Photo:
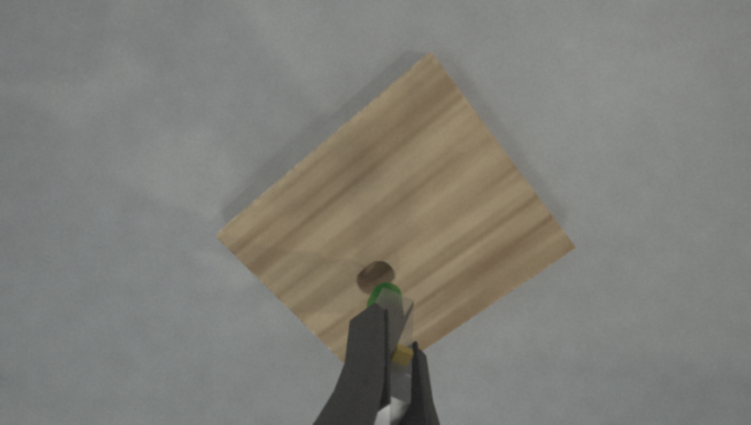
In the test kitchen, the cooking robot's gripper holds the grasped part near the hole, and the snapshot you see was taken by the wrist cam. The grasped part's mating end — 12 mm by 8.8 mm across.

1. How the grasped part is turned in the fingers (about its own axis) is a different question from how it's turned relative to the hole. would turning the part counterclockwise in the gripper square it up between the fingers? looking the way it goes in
no
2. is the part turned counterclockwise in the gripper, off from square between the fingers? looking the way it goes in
yes
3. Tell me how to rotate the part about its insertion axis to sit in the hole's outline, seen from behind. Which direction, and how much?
Clockwise, 24.8 degrees
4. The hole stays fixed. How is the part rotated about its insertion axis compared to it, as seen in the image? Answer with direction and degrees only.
counterclockwise 24.8 degrees
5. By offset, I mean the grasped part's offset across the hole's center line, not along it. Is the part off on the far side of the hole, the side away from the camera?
Yes
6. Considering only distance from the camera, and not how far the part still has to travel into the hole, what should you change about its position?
Move it closer to the camera
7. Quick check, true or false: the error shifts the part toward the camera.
False
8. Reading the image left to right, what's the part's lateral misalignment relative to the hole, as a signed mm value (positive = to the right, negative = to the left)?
+3 mm
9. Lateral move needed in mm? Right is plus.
-3 mm
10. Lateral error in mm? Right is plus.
3 mm
